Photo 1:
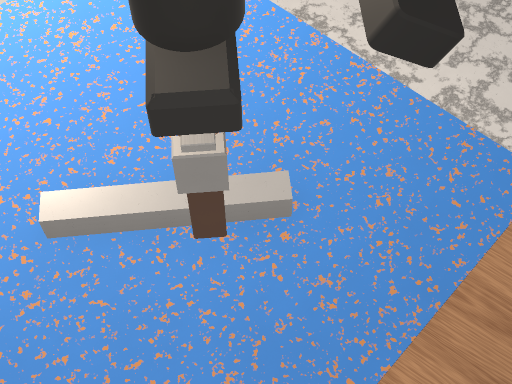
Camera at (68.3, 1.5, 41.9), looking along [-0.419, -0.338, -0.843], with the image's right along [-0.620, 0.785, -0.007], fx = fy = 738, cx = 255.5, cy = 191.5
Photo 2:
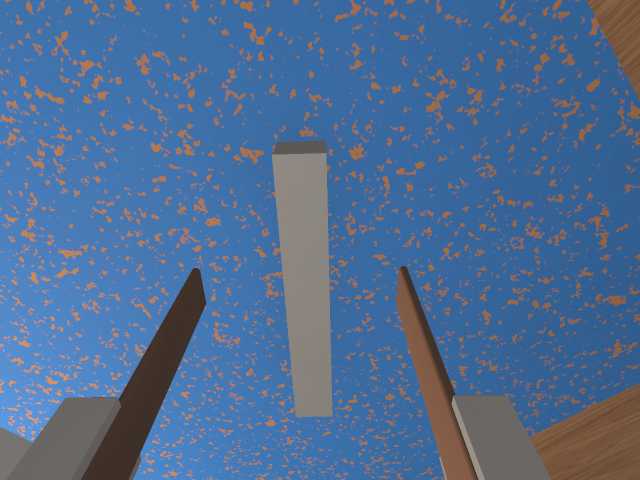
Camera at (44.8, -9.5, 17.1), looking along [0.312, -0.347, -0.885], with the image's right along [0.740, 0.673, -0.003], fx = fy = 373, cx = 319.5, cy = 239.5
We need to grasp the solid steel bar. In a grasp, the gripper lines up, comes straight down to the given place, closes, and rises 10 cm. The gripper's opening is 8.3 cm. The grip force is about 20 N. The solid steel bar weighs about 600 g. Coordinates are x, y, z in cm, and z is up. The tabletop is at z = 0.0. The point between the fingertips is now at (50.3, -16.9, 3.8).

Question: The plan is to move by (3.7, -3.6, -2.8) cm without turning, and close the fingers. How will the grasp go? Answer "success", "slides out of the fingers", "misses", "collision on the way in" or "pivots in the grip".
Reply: success

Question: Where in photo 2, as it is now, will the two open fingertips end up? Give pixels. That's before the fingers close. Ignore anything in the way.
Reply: (236, 332) and (384, 331)

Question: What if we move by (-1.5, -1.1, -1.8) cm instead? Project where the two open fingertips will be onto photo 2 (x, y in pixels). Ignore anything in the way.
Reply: (173, 261) and (350, 259)
